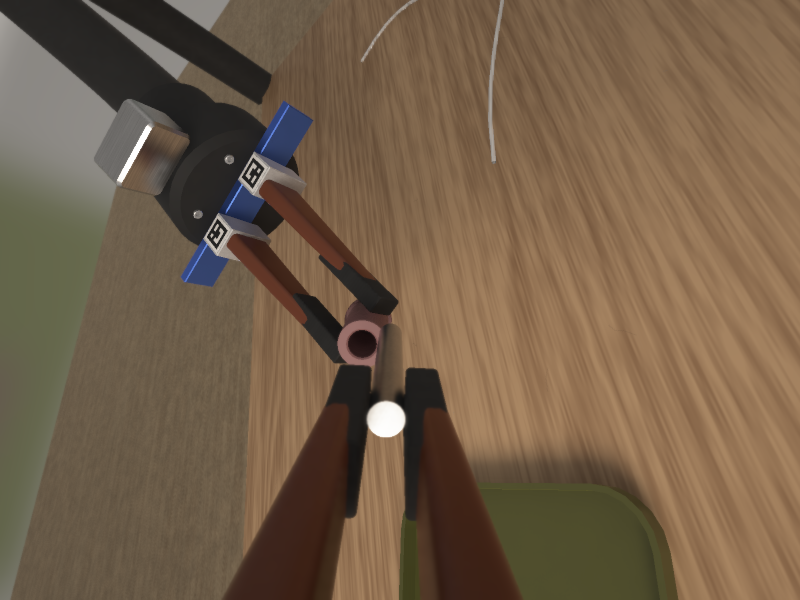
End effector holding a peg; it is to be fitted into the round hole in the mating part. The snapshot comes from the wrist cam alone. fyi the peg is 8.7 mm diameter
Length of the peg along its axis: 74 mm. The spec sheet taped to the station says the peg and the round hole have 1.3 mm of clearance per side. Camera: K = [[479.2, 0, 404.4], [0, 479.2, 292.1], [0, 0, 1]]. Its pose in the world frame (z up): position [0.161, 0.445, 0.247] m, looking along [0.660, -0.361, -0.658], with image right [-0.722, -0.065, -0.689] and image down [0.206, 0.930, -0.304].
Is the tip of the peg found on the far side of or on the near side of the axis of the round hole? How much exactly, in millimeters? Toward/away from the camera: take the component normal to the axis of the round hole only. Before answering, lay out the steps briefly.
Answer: Leading end at (390, 334), round hole at (362, 344)
Gap along the axis ≈ 4.7 mm
Pushed straight in, it lands at (390, 331)
Its miss has a component of 17.2 px to the near side
Scale that way ≈ 2.47 px/mm
Offset = 17.2 / 2.47 = 7.0 mm
Final answer: 7.0 mm to the near side
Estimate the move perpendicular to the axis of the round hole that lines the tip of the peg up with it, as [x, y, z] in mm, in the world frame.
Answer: [9.7, 5.3, 5.7]
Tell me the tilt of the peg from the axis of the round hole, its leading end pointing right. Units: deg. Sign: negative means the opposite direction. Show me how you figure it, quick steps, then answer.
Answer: Leading end at (390, 334)
50 mm back along its center line: (388, 381)
If it were straight, that would be at (388, 381)
The difference has a component of 0.0 px right
At about 3.6 px/mm, that's 0.0 / 3.6 = 0.0 mm
Its rear end leans asin(0.0 / 50) = 0° that way
Final answer: 0
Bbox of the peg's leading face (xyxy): [379, 323, 401, 345]
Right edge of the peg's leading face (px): (401, 336)
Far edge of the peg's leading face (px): (388, 345)
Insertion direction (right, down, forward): [-0.02, -0.18, 0.98]
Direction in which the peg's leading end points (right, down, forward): [-0.02, -0.18, 0.98]
